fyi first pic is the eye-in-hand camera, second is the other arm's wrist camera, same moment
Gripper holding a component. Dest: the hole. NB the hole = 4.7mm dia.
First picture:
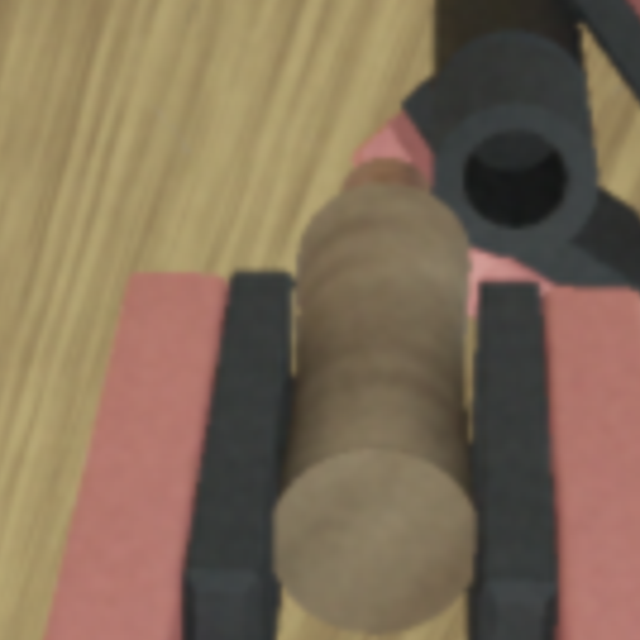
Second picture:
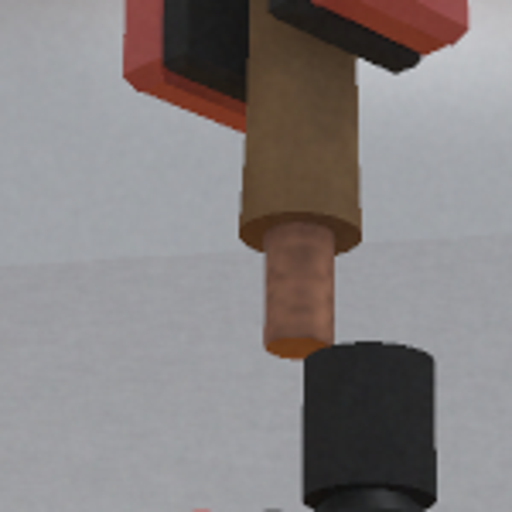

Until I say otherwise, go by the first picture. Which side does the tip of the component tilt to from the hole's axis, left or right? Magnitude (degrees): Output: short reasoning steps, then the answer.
Tip at (386,199)
30 mm back along its center line: (375,532)
If it were straight, that would be at (371,535)
The difference has a component of 4.0 px right
At about 28.72 px/mm, that's 4.0 / 28.72 = 0.1 mm
Its rear end leans asin(0.1 / 30) = 0° that way
Final answer: 0 degrees
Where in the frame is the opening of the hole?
(515,182)
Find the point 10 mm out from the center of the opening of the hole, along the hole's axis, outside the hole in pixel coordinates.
(520,275)
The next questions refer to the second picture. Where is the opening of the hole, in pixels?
(369,363)
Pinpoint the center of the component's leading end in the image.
(298,348)
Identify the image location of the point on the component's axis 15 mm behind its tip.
(302,110)
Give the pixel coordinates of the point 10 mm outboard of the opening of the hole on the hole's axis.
(369,197)
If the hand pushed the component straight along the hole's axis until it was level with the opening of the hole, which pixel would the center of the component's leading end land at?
(298,385)
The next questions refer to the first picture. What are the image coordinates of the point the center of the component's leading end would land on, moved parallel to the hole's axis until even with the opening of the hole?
(387,179)
